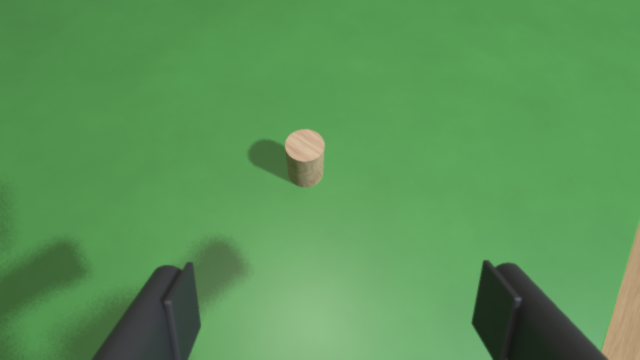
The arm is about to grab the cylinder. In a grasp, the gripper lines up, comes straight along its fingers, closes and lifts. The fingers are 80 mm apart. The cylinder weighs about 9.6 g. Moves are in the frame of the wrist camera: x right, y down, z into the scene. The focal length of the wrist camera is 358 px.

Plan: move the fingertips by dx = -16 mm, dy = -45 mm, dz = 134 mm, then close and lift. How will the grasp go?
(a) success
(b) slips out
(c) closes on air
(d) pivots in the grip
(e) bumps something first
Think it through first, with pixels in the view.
Open fingertips: [243, 160] and [364, 160]
Their height above the table: 19 mm
Way in: clear.
The fingers overlap it by 16 mm from their tips.
Width at the pads: 24 mm
Once gripped, the pads press on it head-on.
Weight: about 9.6 g
Center of mass: [305, 159]
The pads can hold that.
Answer: a
